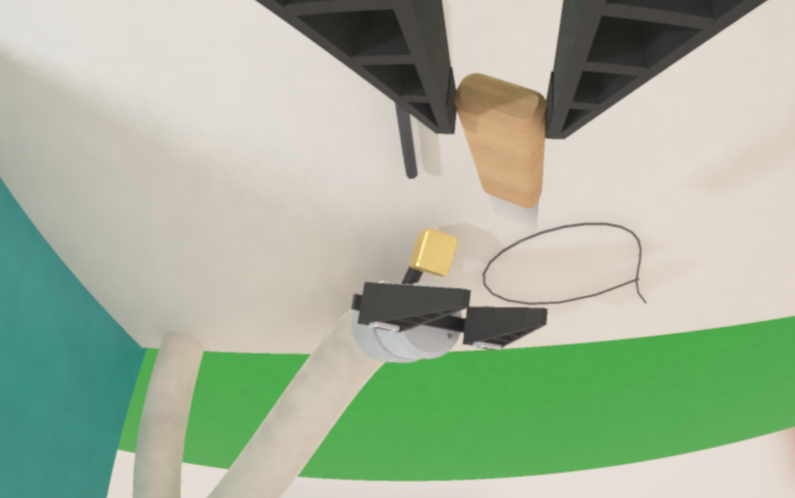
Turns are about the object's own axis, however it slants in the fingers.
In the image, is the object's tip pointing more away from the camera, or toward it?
Away
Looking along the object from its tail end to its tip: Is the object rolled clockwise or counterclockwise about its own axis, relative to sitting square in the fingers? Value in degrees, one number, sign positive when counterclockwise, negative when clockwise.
-19.8
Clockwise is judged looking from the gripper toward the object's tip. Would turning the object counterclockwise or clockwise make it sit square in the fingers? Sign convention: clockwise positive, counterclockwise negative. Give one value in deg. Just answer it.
-19.8
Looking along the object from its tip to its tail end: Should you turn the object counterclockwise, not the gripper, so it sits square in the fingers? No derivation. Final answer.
No
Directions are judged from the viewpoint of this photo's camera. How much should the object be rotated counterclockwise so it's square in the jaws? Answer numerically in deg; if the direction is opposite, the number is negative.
19.8
